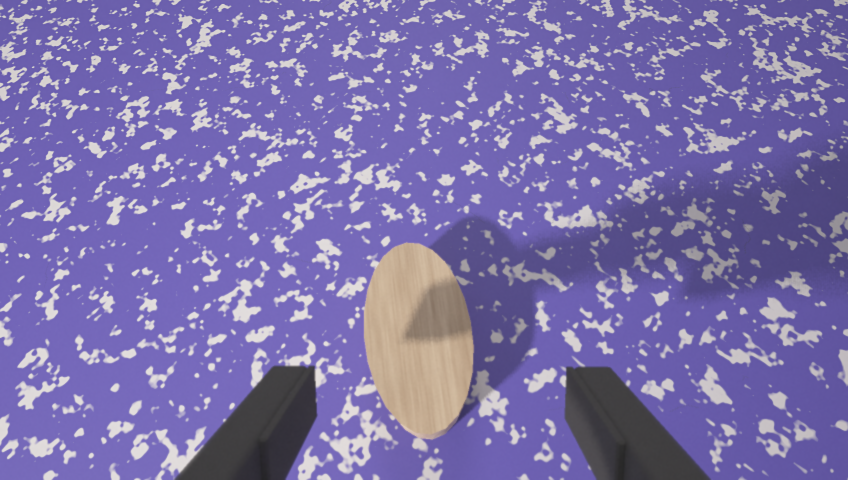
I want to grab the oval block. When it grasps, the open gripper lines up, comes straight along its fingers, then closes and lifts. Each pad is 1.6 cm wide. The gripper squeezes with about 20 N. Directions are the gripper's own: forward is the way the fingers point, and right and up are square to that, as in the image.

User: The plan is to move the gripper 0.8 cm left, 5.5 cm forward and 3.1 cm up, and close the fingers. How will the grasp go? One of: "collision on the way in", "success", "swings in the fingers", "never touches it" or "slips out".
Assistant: never touches it
